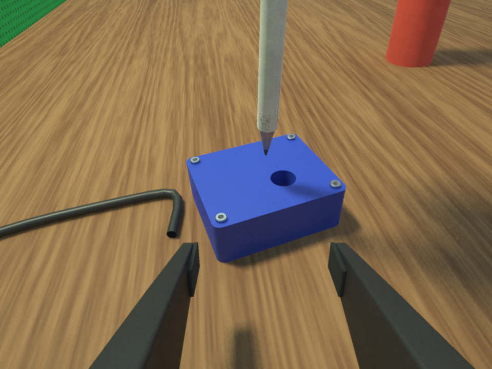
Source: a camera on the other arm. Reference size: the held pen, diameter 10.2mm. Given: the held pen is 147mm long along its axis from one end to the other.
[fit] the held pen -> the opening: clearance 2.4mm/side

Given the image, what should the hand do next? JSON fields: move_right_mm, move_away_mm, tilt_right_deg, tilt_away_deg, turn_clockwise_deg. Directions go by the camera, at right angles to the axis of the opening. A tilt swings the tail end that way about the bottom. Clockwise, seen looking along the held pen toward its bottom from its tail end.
{"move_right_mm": 9.9, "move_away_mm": 4.5, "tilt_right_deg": -3, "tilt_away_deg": 6, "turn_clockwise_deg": 0}
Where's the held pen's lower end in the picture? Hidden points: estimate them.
[265, 154]
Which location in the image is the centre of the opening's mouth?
[283, 178]
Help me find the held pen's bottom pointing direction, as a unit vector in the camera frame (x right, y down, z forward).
[0.00, 0.70, 0.71]
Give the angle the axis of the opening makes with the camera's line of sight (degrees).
51
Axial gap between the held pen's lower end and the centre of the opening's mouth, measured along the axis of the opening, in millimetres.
19.2 mm
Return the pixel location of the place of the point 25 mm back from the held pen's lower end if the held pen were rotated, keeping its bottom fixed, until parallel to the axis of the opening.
[265, 112]
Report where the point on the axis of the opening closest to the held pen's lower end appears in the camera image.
[284, 150]
